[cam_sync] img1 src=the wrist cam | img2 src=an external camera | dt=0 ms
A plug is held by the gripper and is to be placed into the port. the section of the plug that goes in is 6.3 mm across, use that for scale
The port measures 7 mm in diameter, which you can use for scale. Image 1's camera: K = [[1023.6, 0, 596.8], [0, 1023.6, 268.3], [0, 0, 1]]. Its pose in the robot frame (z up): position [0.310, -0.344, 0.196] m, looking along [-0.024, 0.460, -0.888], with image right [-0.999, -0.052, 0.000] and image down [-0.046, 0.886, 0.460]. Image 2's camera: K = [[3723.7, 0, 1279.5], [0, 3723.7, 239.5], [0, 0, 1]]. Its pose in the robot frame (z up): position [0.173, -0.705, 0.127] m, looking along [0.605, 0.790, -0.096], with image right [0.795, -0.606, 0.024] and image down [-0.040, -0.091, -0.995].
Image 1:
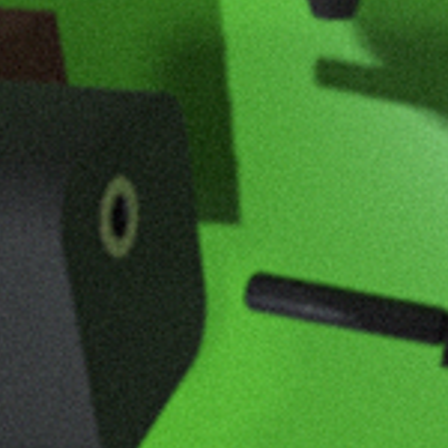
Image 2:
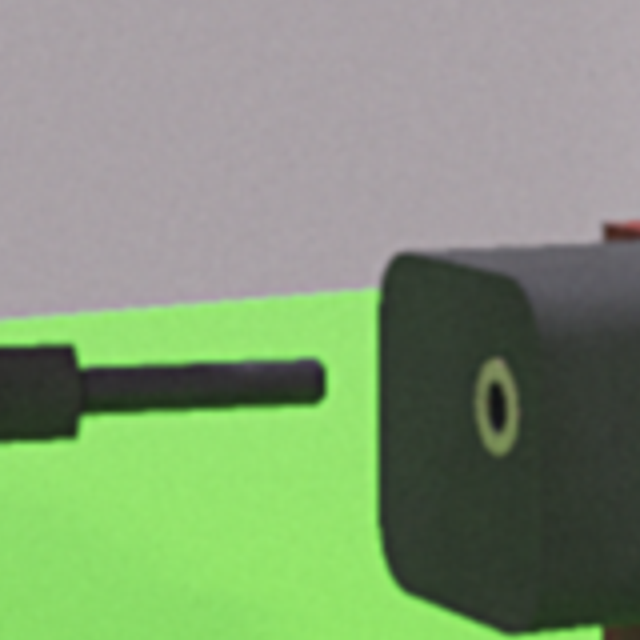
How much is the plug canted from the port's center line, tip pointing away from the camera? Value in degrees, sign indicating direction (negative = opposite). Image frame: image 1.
-4.3
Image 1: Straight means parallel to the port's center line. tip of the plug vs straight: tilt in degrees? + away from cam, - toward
-4.3°
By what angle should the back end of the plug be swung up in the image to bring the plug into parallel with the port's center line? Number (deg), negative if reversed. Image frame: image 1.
+8.0
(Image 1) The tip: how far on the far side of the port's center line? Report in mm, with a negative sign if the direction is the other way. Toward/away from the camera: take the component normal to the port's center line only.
+1
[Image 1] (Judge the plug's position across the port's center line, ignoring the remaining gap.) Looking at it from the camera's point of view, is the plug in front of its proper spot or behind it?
behind
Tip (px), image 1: [248, 289]
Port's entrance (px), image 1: [119, 216]
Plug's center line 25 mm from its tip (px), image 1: [414, 322]
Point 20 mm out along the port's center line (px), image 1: [256, 225]
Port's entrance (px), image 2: [497, 407]
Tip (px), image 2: [324, 381]
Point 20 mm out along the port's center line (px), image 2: [344, 418]
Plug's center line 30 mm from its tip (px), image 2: [74, 391]
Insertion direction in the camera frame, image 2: [0.80, -0.04, 0.59]
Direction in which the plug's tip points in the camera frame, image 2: [0.89, -0.02, 0.46]
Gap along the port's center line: 19 mm
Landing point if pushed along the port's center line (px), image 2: [466, 372]
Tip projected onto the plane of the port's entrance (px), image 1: [119, 282]
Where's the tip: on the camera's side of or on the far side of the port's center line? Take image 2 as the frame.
Far side
